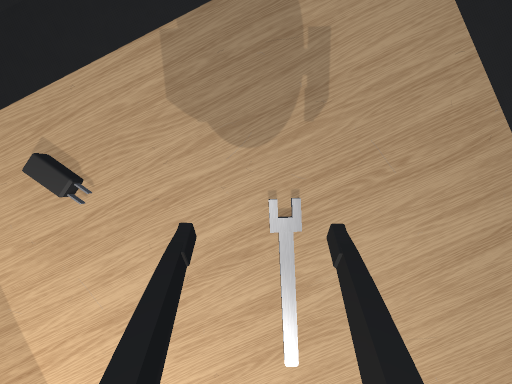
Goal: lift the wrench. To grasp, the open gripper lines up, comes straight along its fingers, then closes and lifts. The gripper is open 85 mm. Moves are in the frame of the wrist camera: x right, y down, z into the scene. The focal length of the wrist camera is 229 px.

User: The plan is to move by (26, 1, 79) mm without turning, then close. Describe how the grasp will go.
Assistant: It's held firmly, and lifts cleanly.
